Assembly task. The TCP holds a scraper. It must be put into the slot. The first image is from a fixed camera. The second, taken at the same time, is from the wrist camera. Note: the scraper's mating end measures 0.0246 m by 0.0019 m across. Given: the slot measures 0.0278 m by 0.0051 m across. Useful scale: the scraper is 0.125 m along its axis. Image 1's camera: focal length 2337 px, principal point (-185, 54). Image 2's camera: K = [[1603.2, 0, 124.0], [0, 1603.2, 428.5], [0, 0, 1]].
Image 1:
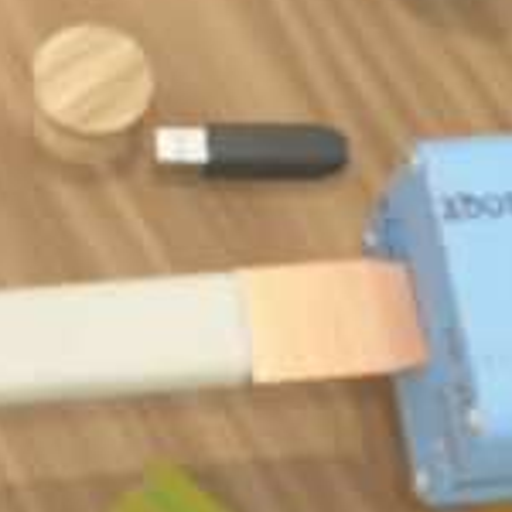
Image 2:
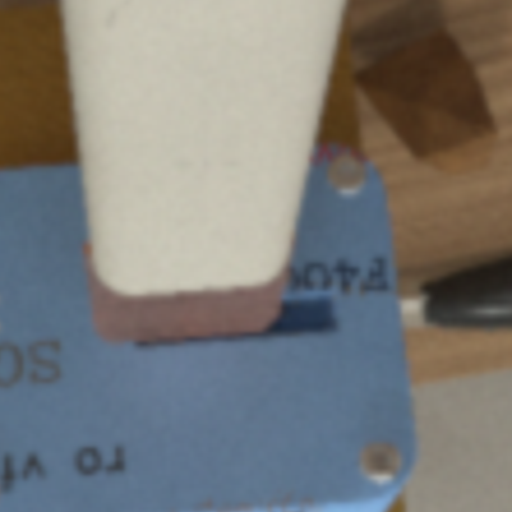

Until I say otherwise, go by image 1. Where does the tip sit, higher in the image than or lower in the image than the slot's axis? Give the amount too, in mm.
6.2 mm lower

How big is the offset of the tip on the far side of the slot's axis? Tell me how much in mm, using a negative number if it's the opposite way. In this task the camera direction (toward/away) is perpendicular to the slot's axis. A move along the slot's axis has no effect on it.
-4.1

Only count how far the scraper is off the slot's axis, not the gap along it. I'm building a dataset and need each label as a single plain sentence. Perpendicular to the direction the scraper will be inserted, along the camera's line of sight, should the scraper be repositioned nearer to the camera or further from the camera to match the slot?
It should be repositioned further from the camera.
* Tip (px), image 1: (416, 313)
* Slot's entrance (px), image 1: (408, 283)
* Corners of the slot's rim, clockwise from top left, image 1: (397, 218), (425, 341), (419, 350), (391, 227)
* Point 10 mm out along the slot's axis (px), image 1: (361, 287)
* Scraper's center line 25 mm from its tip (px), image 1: (298, 322)
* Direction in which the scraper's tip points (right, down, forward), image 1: [1.00, -0.08, 0.05]
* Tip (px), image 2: (184, 334)
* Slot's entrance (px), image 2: (235, 318)
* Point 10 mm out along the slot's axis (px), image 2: (238, 295)
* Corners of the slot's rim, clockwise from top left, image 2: (134, 309), (333, 293), (337, 328), (137, 344)
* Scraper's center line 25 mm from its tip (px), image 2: (187, 274)
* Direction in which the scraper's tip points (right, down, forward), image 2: [0.02, 0.24, 0.97]
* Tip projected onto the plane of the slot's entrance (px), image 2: (184, 334)
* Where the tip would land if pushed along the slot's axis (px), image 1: (417, 313)
